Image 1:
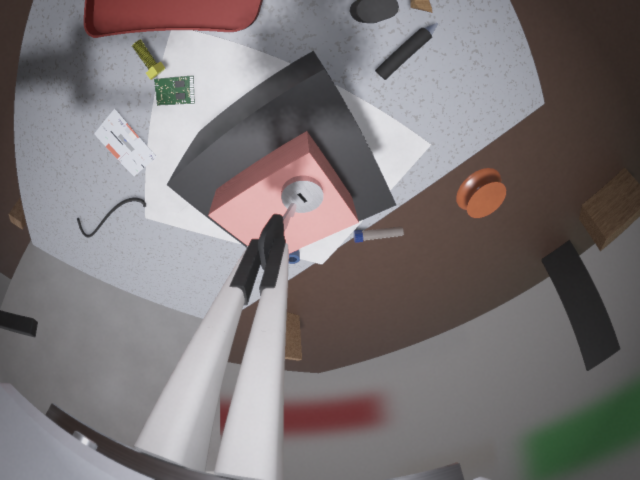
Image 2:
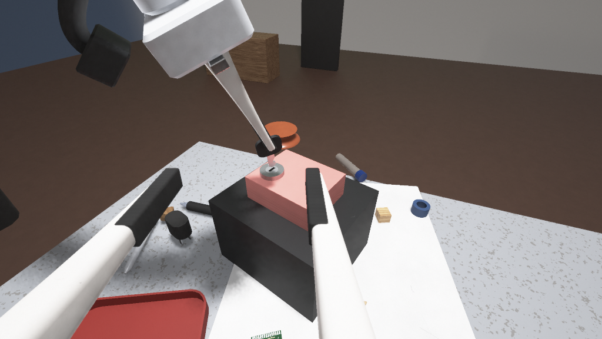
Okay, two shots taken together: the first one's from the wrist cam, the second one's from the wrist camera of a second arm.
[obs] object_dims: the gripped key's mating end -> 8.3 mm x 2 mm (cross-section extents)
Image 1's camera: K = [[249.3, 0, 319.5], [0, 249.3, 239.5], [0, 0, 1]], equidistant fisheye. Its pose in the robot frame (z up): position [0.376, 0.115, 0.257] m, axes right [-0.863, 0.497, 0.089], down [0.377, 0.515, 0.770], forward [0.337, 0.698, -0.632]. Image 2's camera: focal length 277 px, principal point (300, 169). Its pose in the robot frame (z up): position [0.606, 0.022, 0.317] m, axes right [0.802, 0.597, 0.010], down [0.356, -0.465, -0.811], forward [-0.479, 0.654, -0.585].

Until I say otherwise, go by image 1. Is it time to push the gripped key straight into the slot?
Not yet. Swing the gripped key's tail end 19.7° right and 9.9° to the far side, pivoting on its tip. Turn it 30.7° counterclockwise, as seen from its tail end. Shift the gripped key 0.0050 m right. Then push it straight in.
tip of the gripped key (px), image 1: (294, 206)
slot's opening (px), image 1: (302, 197)
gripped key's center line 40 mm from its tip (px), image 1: (269, 247)
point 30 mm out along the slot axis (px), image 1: (304, 232)
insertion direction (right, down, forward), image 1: [-0.09, -0.77, 0.63]
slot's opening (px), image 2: (271, 169)
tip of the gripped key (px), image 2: (272, 166)
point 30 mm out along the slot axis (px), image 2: (270, 146)
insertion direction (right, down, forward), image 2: [-0.01, 0.81, 0.59]
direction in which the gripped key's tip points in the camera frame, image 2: [0.02, 0.53, 0.85]
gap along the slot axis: 0.0078 m
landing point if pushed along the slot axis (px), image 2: (273, 171)
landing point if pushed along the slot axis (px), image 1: (294, 197)
